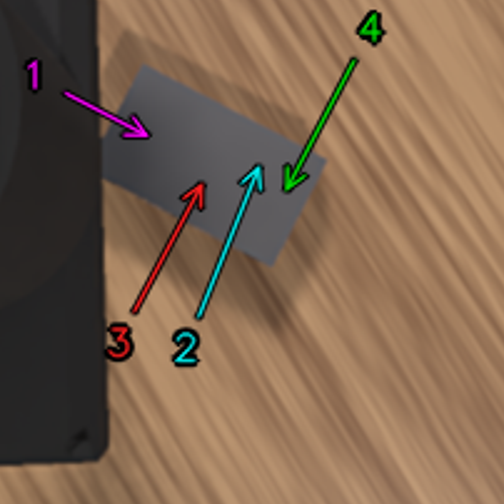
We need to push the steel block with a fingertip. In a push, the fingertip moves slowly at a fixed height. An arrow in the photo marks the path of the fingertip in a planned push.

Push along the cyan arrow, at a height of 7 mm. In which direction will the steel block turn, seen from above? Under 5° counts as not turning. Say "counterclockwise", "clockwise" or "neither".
counterclockwise
